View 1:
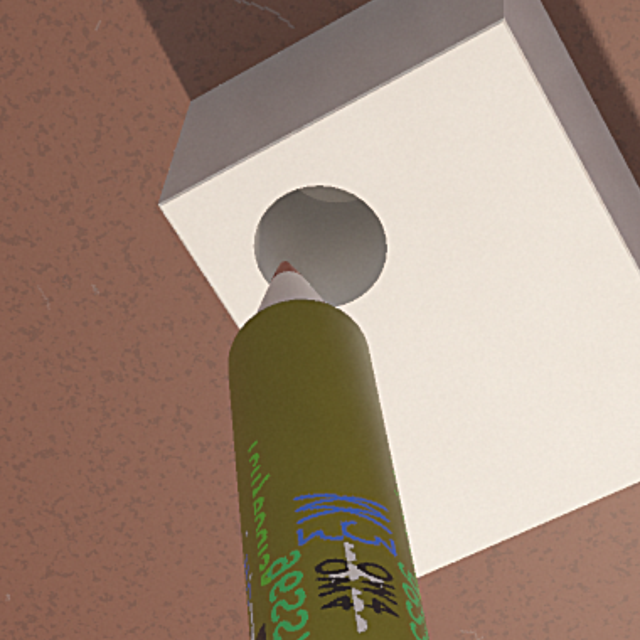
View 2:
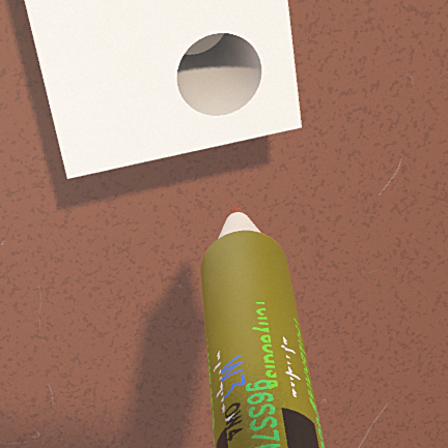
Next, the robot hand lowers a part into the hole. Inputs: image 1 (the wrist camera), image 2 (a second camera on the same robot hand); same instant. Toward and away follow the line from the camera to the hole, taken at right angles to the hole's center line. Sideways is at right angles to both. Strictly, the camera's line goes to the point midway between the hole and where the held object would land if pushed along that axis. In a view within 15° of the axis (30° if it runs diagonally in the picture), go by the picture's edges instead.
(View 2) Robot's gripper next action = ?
Tilt the part's tail end 6° right and 5° away from the camera, pivoting on its leading end. Shift the part 8 mm right and 11 mm toward the camera. Then slide it straight in.
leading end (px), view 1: x=285, y=267
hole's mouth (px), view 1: x=320, y=248
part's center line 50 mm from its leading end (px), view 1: x=316, y=481
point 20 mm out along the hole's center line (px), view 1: x=310, y=314
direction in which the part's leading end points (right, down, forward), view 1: [-0.04, -0.56, 0.83]
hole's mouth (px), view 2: x=219, y=75
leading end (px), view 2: x=235, y=209
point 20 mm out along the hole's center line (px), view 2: x=238, y=113
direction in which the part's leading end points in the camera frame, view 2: [-0.04, -0.56, 0.83]
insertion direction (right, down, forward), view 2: [-0.17, -0.58, 0.79]
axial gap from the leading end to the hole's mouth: 35 mm
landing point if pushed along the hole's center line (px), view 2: x=204, y=135
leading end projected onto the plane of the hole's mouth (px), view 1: x=305, y=153
